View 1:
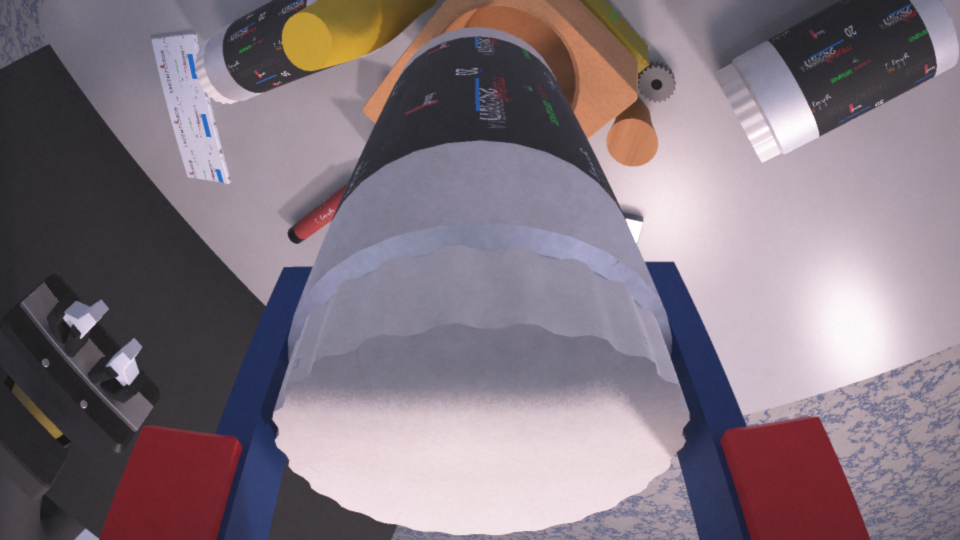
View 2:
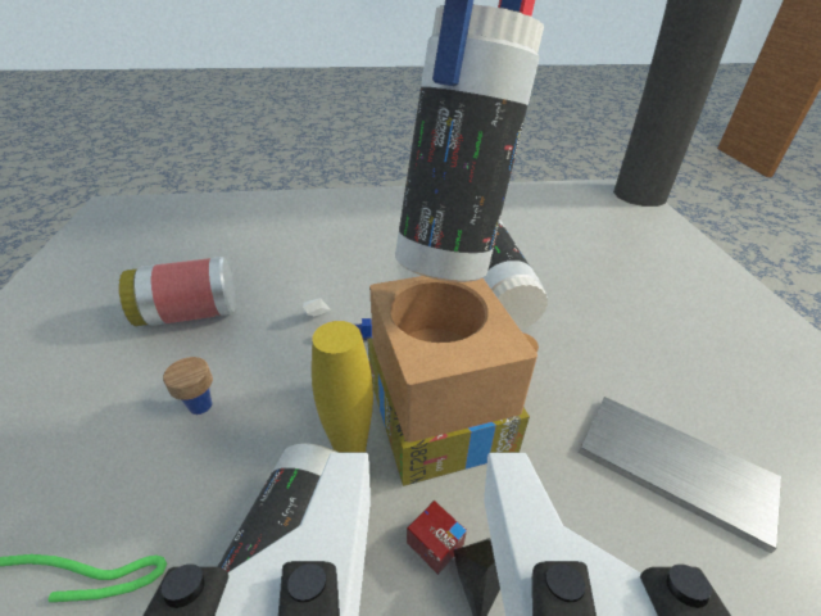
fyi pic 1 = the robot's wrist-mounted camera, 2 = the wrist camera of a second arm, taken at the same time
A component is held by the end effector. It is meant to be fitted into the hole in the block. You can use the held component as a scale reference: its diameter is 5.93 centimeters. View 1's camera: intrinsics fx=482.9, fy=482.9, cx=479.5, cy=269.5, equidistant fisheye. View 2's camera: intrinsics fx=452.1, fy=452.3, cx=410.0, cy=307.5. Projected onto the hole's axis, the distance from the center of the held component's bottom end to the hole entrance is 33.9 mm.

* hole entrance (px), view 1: (498, 80)
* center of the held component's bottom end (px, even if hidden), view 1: (476, 106)
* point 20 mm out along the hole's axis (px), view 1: (484, 95)
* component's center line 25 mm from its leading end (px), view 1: (476, 132)
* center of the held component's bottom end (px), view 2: (440, 265)
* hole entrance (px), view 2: (437, 308)
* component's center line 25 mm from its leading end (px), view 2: (447, 227)
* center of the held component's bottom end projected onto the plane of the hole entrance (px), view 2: (437, 306)
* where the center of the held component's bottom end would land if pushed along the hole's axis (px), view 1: (500, 79)
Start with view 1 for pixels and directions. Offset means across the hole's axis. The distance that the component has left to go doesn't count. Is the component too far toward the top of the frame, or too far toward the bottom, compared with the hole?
Too far toward the top
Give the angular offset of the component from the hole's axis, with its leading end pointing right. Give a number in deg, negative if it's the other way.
-18
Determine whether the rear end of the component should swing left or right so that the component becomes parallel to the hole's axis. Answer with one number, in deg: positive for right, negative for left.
-18
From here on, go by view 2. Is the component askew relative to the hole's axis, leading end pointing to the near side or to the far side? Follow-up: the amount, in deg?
near side, 16°
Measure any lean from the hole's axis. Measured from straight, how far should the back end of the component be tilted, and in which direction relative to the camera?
16°, toward the camera
